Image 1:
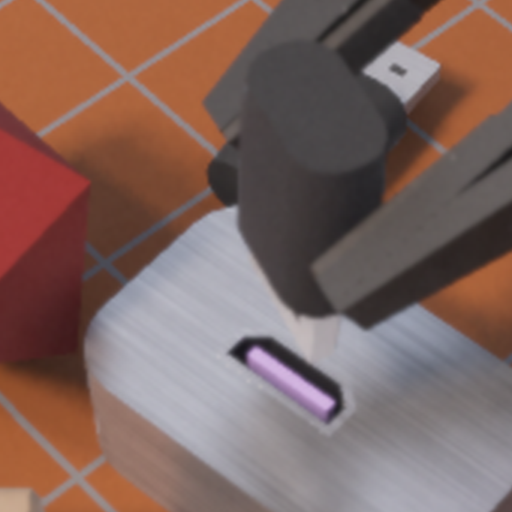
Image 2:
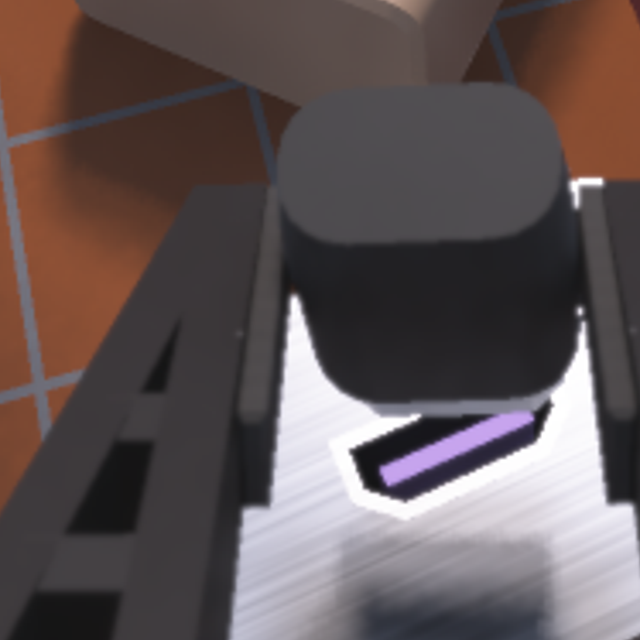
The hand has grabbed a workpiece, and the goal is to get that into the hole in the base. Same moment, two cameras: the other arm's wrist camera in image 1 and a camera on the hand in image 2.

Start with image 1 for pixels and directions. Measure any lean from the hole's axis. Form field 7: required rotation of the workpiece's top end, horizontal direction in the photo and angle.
Left, 2°
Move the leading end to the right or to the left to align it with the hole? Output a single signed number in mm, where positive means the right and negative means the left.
-0.7
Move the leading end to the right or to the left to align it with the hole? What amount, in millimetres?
0.7 mm left
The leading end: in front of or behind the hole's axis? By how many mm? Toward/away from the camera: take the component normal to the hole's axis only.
0.5 mm behind
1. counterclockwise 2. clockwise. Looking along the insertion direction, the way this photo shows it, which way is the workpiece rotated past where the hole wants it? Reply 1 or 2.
2
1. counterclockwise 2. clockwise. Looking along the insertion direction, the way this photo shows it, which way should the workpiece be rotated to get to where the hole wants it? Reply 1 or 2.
1
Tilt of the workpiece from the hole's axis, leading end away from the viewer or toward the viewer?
Away
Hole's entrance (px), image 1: (291, 374)
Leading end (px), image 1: (298, 304)
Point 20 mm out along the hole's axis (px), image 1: (292, 261)
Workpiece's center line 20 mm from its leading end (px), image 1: (309, 183)
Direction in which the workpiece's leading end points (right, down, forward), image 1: [-0.02, 0.47, 0.88]
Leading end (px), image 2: (456, 381)
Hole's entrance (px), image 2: (457, 439)
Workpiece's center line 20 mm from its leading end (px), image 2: (433, 249)
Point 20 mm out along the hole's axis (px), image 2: (451, 317)
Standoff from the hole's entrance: 12.1 mm
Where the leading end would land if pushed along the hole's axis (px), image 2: (459, 451)
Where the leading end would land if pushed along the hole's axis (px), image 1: (297, 370)
